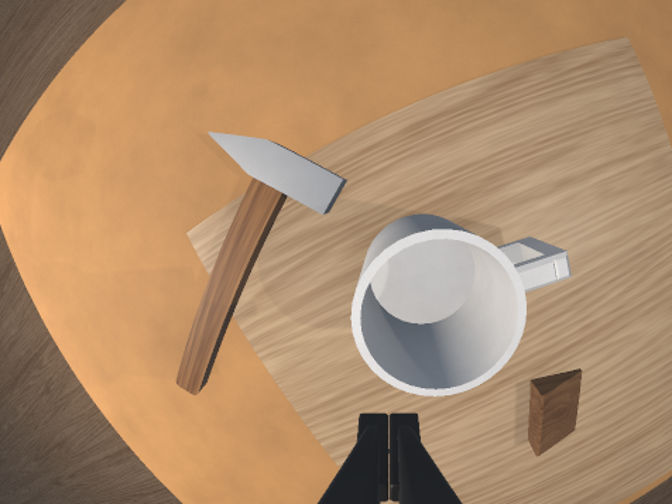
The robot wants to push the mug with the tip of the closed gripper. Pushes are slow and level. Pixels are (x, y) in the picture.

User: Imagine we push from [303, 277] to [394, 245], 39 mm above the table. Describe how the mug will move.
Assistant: It slides, and turns clockwise by about 20° (seen from above).
